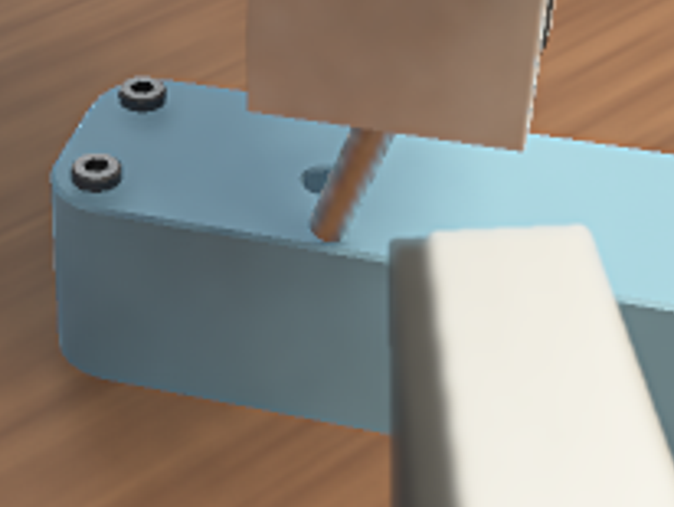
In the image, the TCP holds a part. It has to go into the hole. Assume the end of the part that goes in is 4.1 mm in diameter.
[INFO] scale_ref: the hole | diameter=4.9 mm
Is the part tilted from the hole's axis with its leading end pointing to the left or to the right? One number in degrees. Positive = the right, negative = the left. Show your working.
Leading end at (327, 228)
10 mm back along its center line: (358, 161)
If it were straight, that would be at (332, 144)
The difference has a component of 27.0 px to the right
At about 10.43 px/mm, that's 27.0 / 10.43 = 2.6 mm
Its top leans asin(2.6 / 10) = 15° that way, so its leading end points to the left
Answer: -15
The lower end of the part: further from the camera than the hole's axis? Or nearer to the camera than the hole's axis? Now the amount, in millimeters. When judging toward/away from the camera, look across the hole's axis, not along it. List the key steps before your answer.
Leading end at (327, 228), hole at (327, 180)
Gap along the axis ≈ 0.7 mm
Pushed straight in, it lands at (326, 234)
Its miss has a component of 54.0 px nearer to the camera
Scale that way ≈ 5.55 px/mm
Offset = 54.0 / 5.55 = 9.7 mm
Answer: nearer, 9.7 mm
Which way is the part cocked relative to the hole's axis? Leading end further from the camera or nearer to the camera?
further
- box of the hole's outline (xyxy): [304, 167, 350, 193]
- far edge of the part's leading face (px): (329, 214)
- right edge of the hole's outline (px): (350, 181)
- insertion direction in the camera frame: [0.01, 0.82, 0.58]
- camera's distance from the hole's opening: 17.9 cm
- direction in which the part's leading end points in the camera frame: [-0.23, 0.65, 0.73]
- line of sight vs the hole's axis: 56°
